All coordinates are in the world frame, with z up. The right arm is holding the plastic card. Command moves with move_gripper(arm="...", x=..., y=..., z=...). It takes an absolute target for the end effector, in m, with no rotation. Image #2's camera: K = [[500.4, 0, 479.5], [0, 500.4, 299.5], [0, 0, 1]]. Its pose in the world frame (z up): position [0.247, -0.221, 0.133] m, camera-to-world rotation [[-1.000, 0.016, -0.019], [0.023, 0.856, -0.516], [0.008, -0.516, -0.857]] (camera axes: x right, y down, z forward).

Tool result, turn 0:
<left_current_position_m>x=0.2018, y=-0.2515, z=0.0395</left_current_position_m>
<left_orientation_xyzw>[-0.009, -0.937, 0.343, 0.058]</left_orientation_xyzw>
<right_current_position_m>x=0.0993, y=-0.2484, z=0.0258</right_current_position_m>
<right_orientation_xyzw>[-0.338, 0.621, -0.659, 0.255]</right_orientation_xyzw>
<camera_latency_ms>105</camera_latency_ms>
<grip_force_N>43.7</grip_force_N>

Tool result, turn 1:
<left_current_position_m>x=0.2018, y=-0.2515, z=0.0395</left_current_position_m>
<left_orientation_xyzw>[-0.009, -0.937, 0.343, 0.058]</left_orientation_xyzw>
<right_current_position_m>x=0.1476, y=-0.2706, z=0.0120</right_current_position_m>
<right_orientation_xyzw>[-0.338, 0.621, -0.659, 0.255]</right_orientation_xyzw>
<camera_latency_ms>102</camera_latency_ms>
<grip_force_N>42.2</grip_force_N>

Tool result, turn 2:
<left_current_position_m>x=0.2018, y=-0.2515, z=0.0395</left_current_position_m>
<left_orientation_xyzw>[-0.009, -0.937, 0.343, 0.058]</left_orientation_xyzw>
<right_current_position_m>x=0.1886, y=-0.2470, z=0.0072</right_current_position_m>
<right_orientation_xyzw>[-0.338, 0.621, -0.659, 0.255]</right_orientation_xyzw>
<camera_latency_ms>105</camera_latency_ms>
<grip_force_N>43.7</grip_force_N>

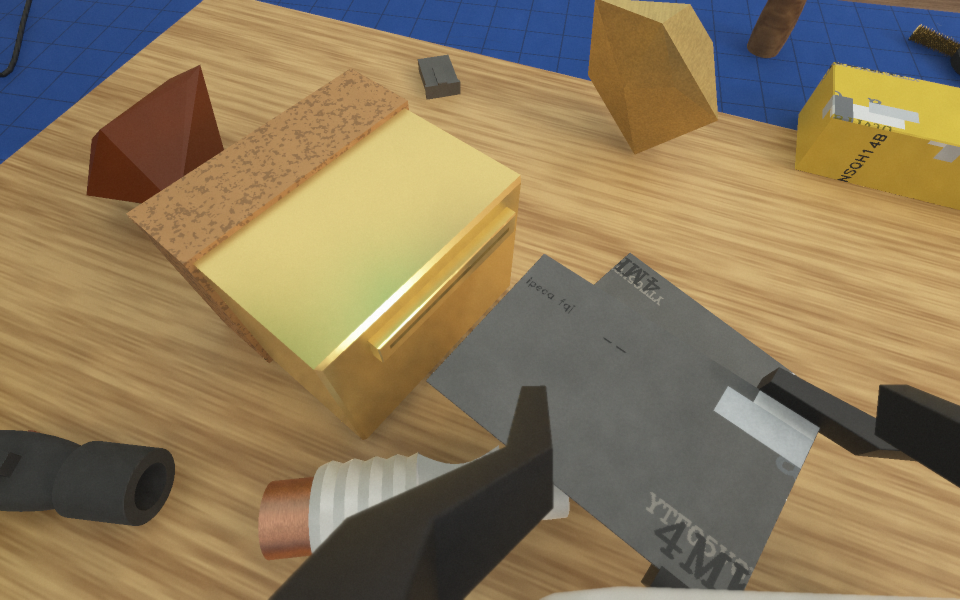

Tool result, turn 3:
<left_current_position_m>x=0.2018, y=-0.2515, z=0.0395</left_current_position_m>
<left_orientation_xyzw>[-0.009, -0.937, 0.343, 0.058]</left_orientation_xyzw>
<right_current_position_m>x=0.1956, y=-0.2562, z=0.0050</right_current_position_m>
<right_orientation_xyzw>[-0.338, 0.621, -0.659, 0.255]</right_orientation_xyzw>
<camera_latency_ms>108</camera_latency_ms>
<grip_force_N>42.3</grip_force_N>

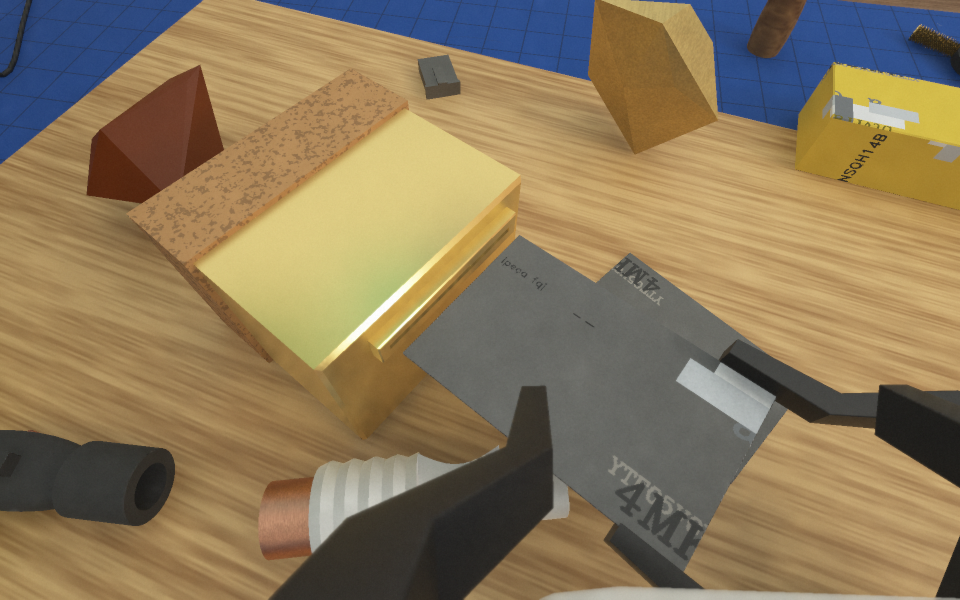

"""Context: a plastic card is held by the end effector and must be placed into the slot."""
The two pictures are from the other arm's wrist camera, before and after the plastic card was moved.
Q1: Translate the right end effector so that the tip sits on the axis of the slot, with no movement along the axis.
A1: move_gripper(arm="right", x=0.1957, y=-0.2560, z=0.0045)
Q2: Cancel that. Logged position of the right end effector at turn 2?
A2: x=0.1886, y=-0.2470, z=0.0072
